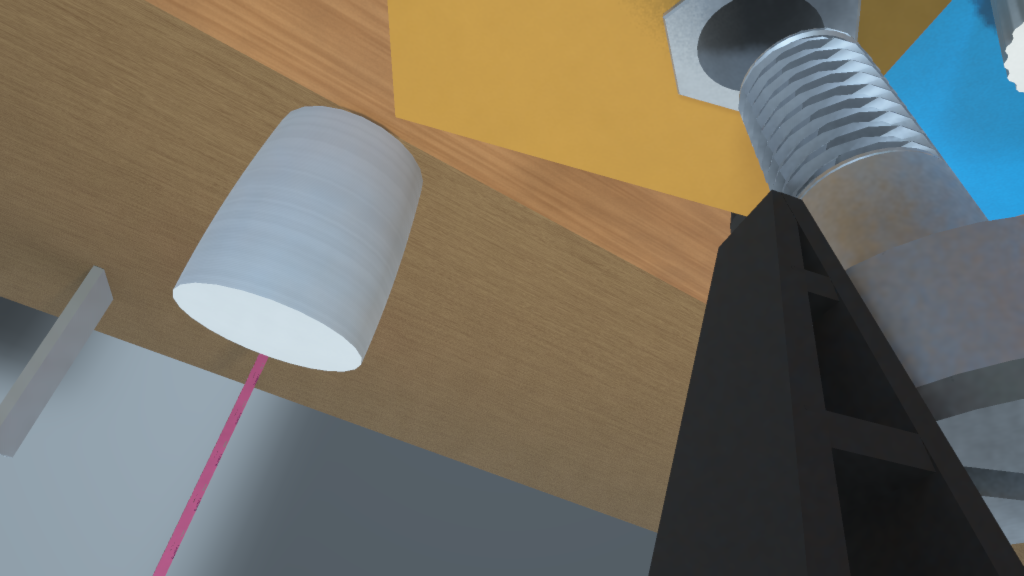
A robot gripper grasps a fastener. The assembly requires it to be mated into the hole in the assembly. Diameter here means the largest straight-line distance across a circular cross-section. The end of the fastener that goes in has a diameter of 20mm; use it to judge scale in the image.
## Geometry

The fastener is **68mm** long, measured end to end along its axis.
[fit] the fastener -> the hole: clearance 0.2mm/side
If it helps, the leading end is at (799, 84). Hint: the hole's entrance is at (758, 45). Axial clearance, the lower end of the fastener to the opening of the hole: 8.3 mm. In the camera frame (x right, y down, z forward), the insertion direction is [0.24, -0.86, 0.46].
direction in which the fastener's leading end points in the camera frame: [0.04, -0.75, 0.66]
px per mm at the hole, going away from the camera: 4.9

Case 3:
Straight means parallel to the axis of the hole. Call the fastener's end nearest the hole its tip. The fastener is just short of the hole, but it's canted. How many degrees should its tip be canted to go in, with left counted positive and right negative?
-15°
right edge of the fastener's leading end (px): (860, 70)
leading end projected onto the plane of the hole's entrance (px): (800, 50)
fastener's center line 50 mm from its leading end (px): (930, 327)

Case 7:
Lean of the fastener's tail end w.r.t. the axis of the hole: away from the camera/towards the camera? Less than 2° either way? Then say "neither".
towards

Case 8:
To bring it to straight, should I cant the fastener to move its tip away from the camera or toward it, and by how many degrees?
Tip toward the camera, 9°
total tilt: 17°
